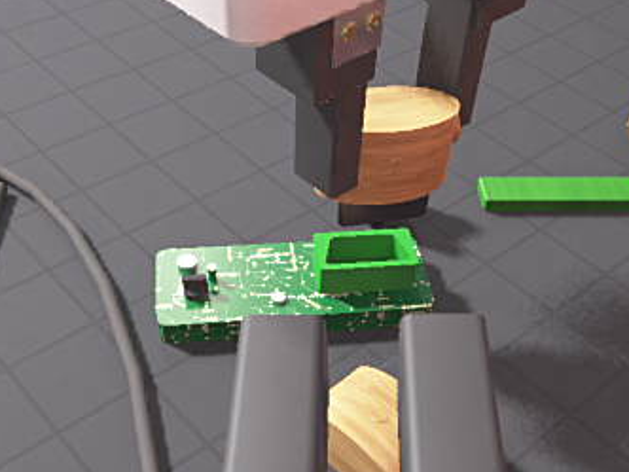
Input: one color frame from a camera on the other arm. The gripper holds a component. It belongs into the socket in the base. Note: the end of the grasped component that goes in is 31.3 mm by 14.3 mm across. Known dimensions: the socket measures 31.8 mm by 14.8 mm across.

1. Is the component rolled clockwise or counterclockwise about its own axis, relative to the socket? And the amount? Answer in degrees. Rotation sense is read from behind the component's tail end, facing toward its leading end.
6 degrees counterclockwise
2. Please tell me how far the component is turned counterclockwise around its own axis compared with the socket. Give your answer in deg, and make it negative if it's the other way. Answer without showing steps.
+6
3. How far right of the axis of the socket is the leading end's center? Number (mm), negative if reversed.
+2
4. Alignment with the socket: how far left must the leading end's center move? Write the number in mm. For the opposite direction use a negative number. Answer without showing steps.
+2
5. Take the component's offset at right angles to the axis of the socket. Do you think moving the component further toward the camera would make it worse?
Yes
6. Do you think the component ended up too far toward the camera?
Yes
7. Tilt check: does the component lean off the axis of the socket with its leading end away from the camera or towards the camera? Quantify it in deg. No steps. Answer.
0 degrees
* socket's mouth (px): (365, 248)
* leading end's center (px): (376, 209)
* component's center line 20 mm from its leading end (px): (383, 159)
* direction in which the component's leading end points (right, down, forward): [-0.06, 0.63, 0.78]
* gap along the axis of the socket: 24 mm
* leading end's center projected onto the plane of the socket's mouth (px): (370, 261)
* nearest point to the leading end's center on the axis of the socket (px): (371, 195)
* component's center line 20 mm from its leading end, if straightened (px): (383, 159)
